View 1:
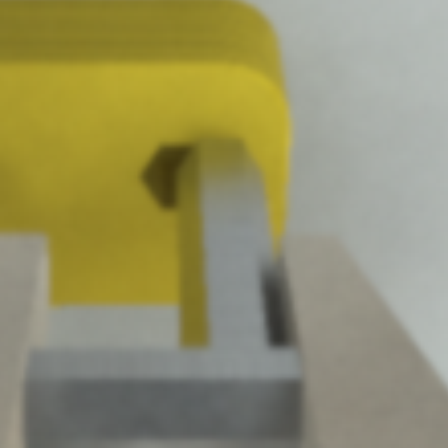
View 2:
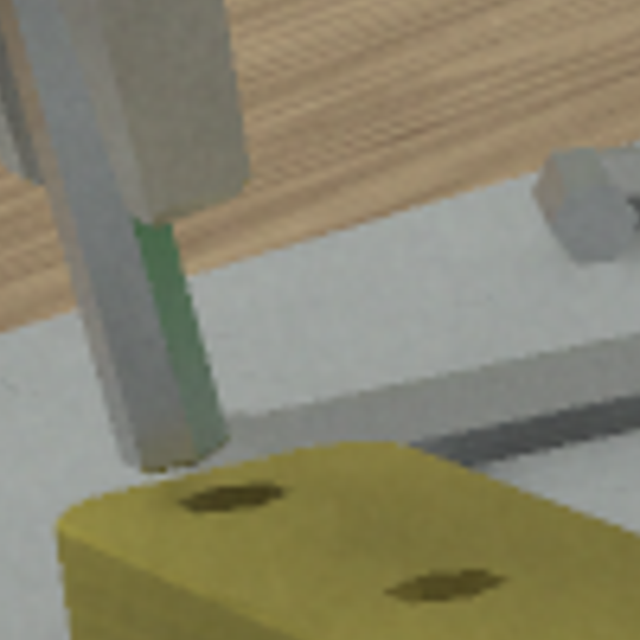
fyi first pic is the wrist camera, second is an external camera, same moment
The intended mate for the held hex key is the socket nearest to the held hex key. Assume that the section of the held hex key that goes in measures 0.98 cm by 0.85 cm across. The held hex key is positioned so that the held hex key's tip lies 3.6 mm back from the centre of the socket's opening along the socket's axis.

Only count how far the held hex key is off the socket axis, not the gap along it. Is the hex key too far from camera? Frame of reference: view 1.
No
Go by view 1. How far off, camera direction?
2.8 mm too close to the camera.
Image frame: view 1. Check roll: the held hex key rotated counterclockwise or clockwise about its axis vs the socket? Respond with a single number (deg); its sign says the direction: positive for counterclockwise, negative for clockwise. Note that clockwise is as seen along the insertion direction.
0
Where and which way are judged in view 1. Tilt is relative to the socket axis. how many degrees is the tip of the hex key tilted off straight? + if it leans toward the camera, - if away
-8°
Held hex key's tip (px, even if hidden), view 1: [219, 170]
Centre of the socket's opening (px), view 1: [182, 176]
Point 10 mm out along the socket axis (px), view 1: [184, 222]
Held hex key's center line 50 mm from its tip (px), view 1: [239, 401]
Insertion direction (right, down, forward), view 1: [0.00, -0.56, 0.83]
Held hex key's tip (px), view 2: [177, 457]
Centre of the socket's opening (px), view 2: [233, 498]
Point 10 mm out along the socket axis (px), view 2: [218, 386]
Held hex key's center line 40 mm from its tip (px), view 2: [57, 23]
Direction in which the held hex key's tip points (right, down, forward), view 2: [0.25, 0.94, 0.24]
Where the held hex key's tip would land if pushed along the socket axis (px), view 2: [182, 497]
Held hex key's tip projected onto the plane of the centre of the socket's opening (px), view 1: [218, 154]
